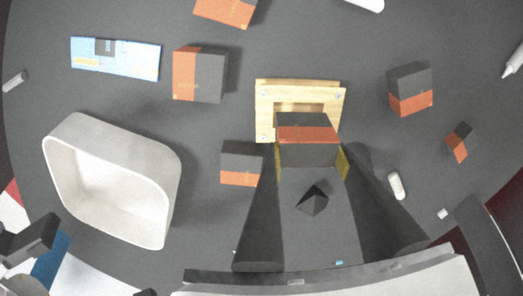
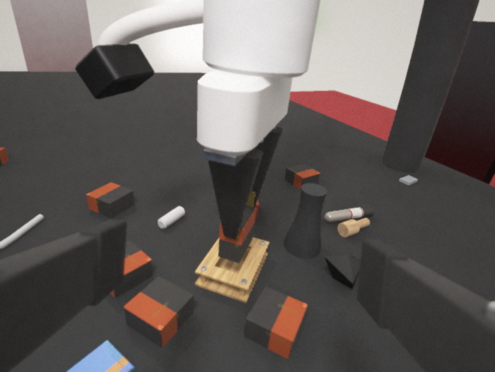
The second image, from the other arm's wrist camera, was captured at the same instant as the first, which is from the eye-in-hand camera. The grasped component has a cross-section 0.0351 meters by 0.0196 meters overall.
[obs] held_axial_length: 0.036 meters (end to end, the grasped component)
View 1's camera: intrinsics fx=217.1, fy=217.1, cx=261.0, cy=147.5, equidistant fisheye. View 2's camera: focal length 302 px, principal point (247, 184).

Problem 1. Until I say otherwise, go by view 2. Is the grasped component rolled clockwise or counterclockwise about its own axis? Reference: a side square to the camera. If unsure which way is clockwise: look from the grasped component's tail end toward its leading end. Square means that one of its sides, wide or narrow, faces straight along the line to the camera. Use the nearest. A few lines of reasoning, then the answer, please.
Across its leading end, its midline runs from (226, 245) to (245, 251)
Square to the camera, that would run from (225, 247) to (246, 249)
So it's rolled about 18° clockwise
Answer: Clockwise
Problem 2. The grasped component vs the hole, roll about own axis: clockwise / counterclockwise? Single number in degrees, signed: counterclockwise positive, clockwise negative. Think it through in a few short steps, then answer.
Across its leading end, its midline runs from (226, 245) to (245, 251)
Matched to the hole, that would run from (226, 245) to (245, 251)
So it's rolled about 0°
Answer: 0
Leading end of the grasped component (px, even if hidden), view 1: (299, 123)
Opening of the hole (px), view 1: (298, 115)
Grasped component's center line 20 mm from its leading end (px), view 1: (304, 139)
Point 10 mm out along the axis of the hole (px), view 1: (300, 122)
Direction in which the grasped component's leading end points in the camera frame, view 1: [0.00, -0.60, 0.80]
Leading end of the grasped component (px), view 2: (236, 248)
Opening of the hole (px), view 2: (234, 256)
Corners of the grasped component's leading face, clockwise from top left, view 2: (233, 234), (251, 239), (238, 263), (218, 256)
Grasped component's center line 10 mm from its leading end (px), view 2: (236, 239)
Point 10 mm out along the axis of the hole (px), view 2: (234, 247)
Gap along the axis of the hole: 9.8 mm
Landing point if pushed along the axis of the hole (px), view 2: (235, 256)
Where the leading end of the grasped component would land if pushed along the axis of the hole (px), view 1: (297, 117)
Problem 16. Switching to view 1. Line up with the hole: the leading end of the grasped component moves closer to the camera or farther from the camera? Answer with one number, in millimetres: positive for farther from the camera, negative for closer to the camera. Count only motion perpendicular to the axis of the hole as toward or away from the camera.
-1.2
